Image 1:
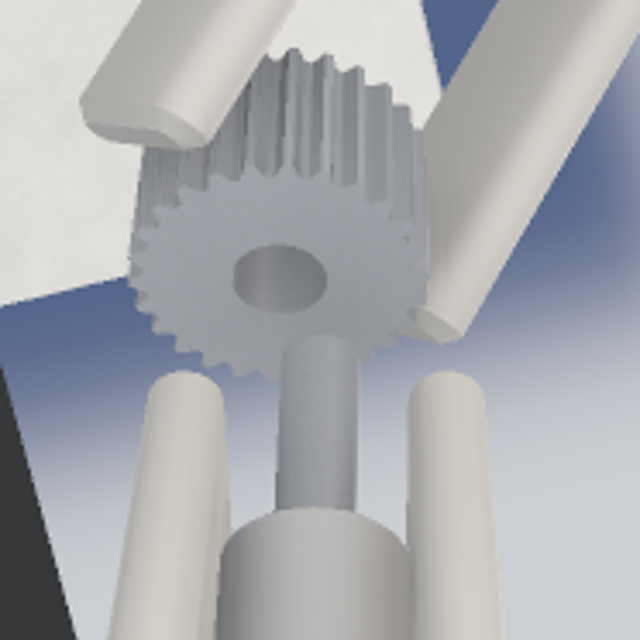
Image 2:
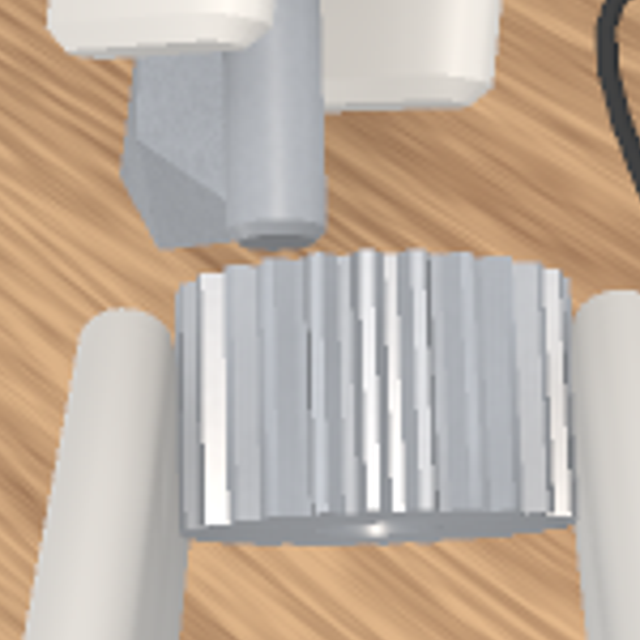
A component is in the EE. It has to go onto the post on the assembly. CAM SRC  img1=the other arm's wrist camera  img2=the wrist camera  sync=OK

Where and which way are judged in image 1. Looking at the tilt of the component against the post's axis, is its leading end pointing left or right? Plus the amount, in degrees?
0°
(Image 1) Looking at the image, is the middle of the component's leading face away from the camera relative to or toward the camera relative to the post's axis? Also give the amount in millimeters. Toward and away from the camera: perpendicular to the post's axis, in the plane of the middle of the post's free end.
Toward, 5.2 mm
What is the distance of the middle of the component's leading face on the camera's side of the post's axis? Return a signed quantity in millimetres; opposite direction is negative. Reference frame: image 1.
+5.2
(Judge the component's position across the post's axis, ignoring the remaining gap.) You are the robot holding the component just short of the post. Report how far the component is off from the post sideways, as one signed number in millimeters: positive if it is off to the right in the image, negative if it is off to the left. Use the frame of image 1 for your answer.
-3.8 mm
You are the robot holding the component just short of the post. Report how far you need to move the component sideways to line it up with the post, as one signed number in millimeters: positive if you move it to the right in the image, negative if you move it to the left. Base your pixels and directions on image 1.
+3.8 mm
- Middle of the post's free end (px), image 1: (320, 355)
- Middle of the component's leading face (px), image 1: (279, 280)
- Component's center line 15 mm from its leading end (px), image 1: (285, 166)
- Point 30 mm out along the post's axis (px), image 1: (326, 133)
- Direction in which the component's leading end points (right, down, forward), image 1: [0.00, 0.73, -0.69]
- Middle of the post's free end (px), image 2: (276, 242)
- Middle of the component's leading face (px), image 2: (372, 291)
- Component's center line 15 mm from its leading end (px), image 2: (379, 520)
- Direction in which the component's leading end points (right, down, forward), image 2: [-0.04, -0.98, 0.22]
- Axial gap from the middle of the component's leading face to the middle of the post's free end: 3.7 mm
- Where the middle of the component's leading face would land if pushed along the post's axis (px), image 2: (371, 235)
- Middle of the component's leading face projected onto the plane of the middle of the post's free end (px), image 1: (277, 311)
